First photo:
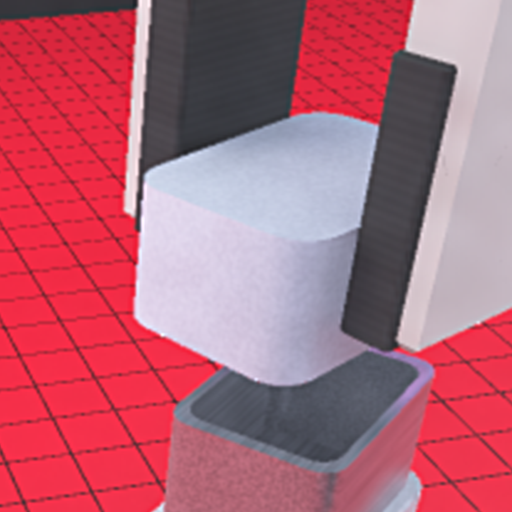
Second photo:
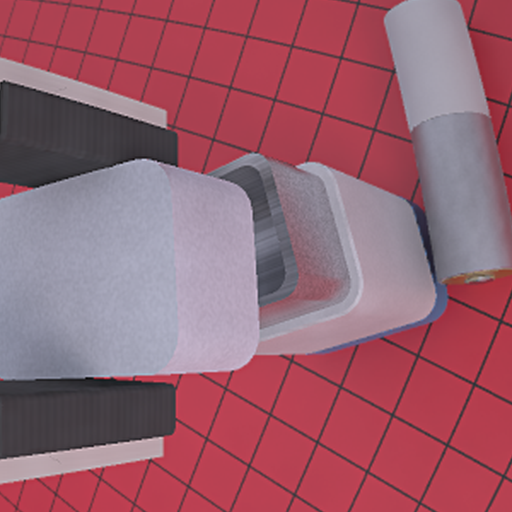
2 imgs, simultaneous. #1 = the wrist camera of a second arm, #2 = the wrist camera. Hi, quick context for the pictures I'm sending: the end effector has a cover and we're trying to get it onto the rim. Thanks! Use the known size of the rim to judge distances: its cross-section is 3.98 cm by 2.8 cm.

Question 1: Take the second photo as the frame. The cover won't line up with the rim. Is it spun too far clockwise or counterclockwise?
It's spun 12° too far clockwise.
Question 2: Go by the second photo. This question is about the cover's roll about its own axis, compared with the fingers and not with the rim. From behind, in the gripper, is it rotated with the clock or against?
against
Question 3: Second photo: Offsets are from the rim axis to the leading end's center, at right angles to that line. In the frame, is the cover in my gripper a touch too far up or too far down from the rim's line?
down
